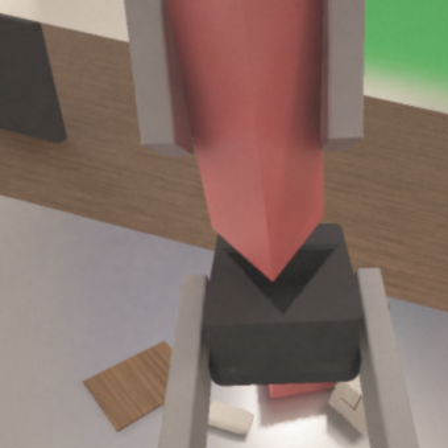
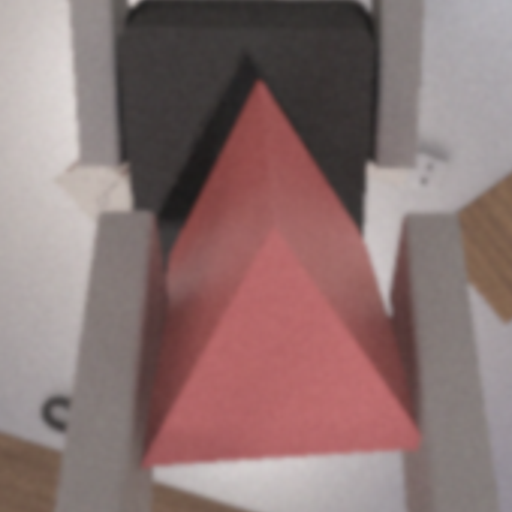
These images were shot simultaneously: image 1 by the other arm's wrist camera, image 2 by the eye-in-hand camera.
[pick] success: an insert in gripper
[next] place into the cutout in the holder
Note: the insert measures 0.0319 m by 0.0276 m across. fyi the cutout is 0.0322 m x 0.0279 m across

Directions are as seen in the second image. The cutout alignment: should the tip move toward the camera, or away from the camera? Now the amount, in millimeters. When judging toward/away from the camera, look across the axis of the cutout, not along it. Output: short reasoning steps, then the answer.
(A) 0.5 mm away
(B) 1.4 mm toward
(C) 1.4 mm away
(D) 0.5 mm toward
The second image: tip at (266, 197), cutout at (248, 170)
The first image: tip at (269, 239), cutout at (281, 266)
Let g be the gap along the axis, d the offset away from the second image's camera, and s the offset to the right in the second image
s ≈ 3.1 mm
In the second image it looks 3.8 mm out along the axis: 0.33 g + 0.94 d - 0.03 s = 3.8
In the first image it looks 7.2 mm out along the axis: 0.81 g + 0.59 d + 0.04 s = 7.2
Solving: g = 7.7 mm, d = 1.4 mm
Answer: B
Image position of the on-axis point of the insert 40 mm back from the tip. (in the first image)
(250, 64)
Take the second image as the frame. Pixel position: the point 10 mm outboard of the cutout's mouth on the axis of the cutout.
(246, 192)
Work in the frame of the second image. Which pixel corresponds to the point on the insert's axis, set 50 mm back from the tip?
(280, 369)
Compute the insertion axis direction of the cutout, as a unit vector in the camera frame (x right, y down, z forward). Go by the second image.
[-0.02, -0.49, 0.87]
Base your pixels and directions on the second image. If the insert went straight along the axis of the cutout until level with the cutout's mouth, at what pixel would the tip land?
(266, 180)
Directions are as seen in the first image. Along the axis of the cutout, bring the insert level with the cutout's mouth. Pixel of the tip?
(270, 263)
